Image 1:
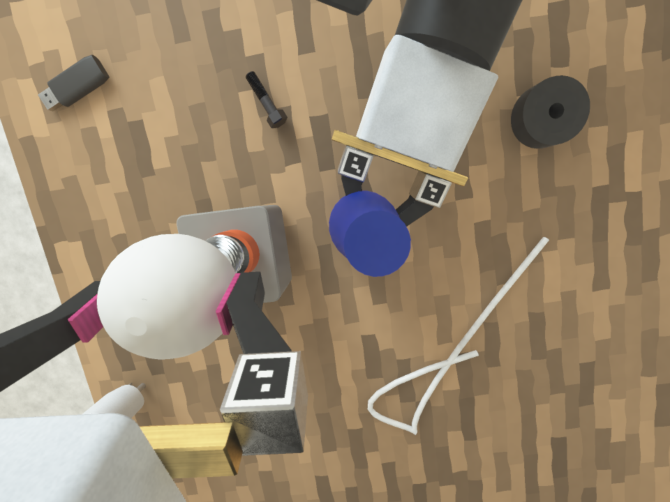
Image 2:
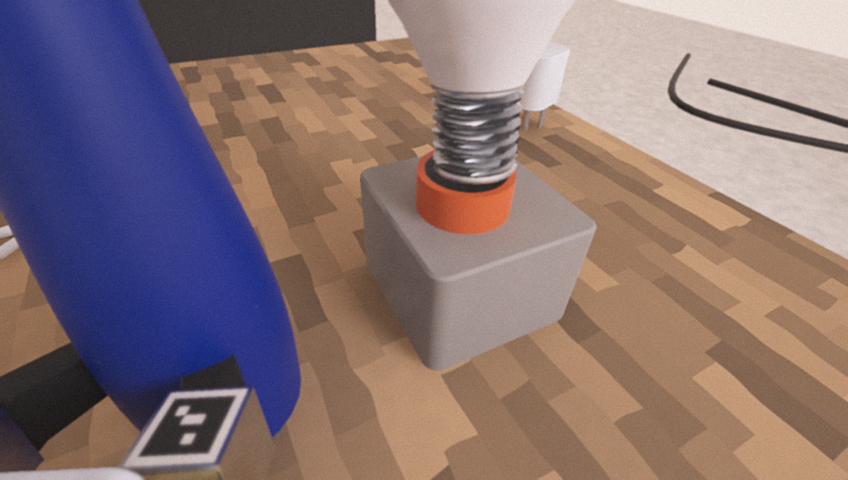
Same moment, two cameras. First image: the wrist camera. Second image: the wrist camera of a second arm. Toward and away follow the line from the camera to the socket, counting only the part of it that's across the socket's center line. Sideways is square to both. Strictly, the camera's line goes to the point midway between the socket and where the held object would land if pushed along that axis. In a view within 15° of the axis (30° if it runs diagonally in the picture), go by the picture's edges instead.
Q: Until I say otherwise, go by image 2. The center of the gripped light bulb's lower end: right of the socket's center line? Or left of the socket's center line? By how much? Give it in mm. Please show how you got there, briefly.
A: Leading end at [474, 167], socket at [466, 169]
Gap along the axis ≈ 1.6 mm
Pushed straight in, it lands at [473, 171]
Its miss has a component of 7.4 px right
Scale that way ≈ 3.21 px/mm
Offset = 7.4 / 3.21 = 2.3 mm
So: Right, 2.3 mm

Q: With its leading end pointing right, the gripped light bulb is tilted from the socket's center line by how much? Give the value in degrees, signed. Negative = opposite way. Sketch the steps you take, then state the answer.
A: Leading end at [474, 167]
30 mm back along its center line: [478, 63]
If it were straight, that would be at [486, 66]
The difference has a component of 8.9 px left
At about 3.79 px/mm, that's 8.9 / 3.79 = 2.3 mm
Its tail end leans asin(2.3 / 30) = 4° that way, so its leading end points right
So: 4

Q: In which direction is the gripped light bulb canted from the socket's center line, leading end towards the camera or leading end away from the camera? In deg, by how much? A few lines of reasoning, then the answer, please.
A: If it were straight, the gripped light bulb would be seen about 60° from end-on
It's seen about 66° from end-on
Its tail end leans 66 - 60 = 6° away from the camera, so its leading end points towards the camera
So: Towards, 6°
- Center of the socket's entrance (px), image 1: [227, 257]
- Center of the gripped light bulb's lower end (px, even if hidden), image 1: [224, 254]
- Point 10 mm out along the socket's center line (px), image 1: [221, 260]
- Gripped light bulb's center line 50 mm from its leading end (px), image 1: [183, 288]
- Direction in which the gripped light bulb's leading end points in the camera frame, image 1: [0.00, -0.28, 0.96]
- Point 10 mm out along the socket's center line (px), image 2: [469, 140]
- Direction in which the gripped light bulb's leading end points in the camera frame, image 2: [0.03, 0.82, 0.56]
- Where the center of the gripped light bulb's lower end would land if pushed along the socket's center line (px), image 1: [225, 254]

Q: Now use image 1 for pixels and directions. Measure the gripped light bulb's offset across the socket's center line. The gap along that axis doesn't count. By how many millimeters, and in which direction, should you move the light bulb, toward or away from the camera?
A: 0.7 mm toward the camera

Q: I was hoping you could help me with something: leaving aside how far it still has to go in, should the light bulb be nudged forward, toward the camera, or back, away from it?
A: forward
